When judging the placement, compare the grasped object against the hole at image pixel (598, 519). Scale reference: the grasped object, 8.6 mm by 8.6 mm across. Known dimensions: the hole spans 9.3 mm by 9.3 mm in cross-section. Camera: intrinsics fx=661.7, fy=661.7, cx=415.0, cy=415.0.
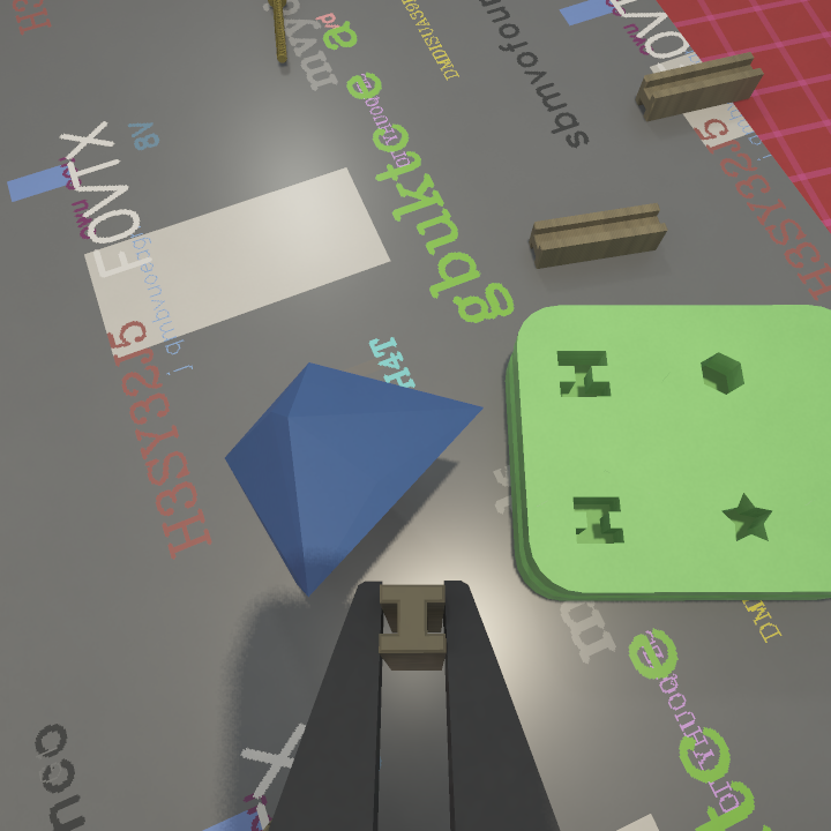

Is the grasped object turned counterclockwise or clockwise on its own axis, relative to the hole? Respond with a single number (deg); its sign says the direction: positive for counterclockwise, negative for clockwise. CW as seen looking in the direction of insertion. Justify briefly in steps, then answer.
Across its tip, its midline runs from [392, 644] to [441, 644]
Matched to the hole, that would run from [392, 644] to [441, 644]
So it's rolled about 0°
So: 0

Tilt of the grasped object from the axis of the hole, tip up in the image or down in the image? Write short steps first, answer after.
Tip at [416, 644]
30 mm back along its center line: [412, 620]
If it were straight, that would be at [417, 640]
The difference has a component of 19.6 px up in the image
At about 7.91 px/mm, that's 19.6 / 7.91 = 2.5 mm
Its back end leans asin(2.5 / 30) = 5° that way, so its tip points down in the image
So: Down

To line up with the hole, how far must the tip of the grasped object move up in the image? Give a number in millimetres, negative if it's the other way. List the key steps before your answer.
Tip at [416, 644], hole at [598, 519]
Gap along the axis ≈ 7.1 mm
Pushed straight in, it lands at [416, 645]
Its miss has a component of 125.6 px down in the image
Scale that way ≈ 5.38 px/mm
Offset = 125.6 / 5.38 = 23.3 mm
So: +23.3

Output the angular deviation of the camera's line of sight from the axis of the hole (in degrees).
19 deg

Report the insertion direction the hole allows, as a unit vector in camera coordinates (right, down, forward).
[0.00, 0.34, 0.94]

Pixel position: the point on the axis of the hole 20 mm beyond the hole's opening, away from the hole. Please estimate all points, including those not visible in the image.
[629, 496]

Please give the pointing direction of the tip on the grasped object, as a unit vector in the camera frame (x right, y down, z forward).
[0.02, 0.42, 0.91]

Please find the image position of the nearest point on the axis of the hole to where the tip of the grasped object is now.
[608, 512]

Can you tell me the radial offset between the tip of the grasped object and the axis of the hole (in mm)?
42.8 mm
